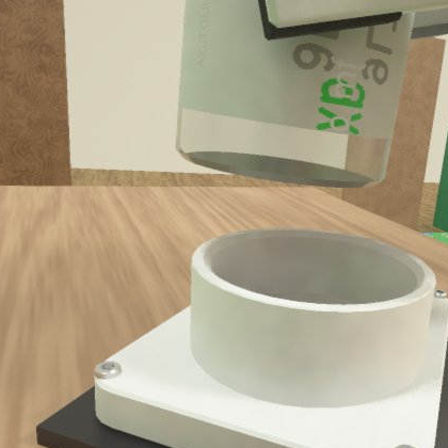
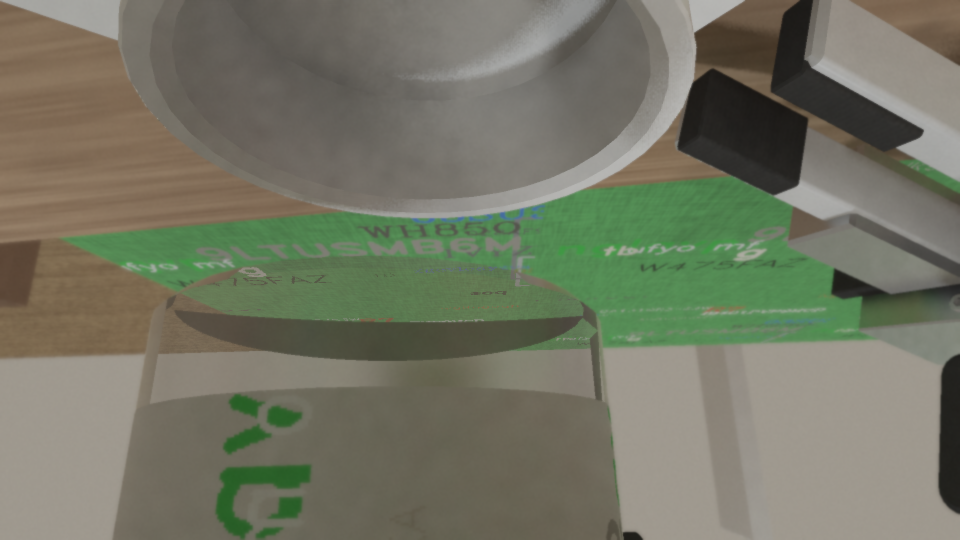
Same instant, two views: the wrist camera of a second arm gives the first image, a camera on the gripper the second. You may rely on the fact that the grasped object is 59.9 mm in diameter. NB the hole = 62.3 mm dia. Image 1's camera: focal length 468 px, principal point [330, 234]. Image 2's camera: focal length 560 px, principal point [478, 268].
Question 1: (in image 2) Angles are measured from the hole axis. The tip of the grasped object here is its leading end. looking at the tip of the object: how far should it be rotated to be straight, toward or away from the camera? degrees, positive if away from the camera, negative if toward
-3°

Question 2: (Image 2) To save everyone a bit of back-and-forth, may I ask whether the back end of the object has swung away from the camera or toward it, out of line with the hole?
Toward

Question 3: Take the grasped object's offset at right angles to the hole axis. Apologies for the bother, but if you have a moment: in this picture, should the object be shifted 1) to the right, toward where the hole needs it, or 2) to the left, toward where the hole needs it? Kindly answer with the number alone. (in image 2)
1

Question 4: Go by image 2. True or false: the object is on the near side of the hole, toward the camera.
False
